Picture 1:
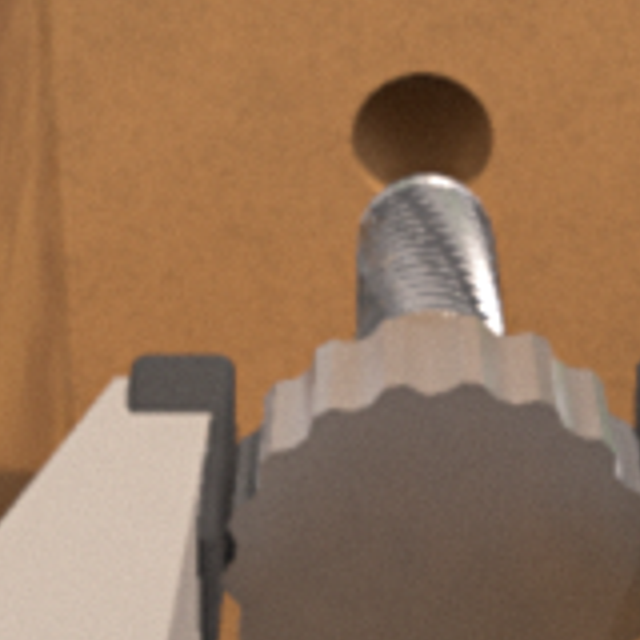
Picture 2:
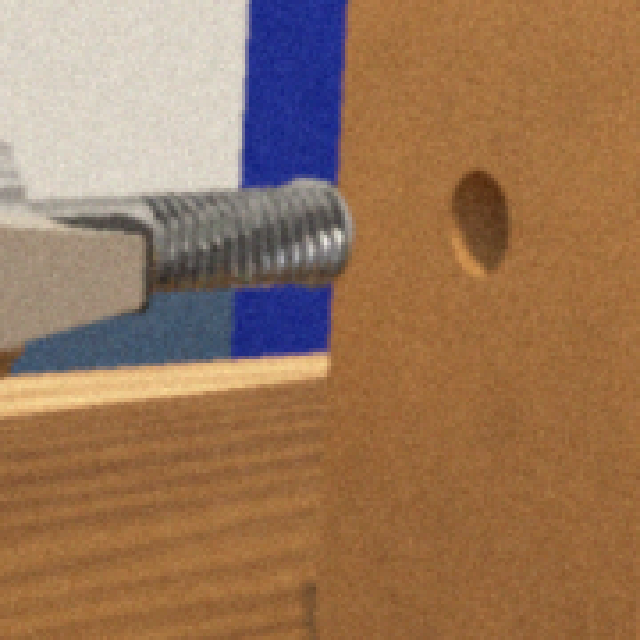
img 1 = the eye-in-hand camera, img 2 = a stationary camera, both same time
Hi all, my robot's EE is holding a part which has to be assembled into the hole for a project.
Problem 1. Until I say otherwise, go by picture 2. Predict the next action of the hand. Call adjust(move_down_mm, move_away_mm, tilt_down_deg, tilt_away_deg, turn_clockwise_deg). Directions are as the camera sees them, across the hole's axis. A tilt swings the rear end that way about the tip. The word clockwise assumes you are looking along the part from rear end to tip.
adjust(-0.2, -0.1, 0, 0, 0)
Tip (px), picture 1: [425, 236]
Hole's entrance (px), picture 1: [422, 139]
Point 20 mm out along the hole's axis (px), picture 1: [426, 244]
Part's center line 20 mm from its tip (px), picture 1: [431, 364]
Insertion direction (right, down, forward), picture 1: [0.00, -0.44, 0.90]
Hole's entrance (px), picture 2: [478, 223]
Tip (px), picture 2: [330, 233]
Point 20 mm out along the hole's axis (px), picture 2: [315, 232]
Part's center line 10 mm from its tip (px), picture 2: [243, 238]
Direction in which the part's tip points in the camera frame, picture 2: [0.83, -0.02, 0.55]
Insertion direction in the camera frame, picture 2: [0.83, -0.02, 0.55]
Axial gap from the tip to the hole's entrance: 18 mm
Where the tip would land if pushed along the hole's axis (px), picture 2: [478, 225]
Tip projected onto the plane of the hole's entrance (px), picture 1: [422, 142]
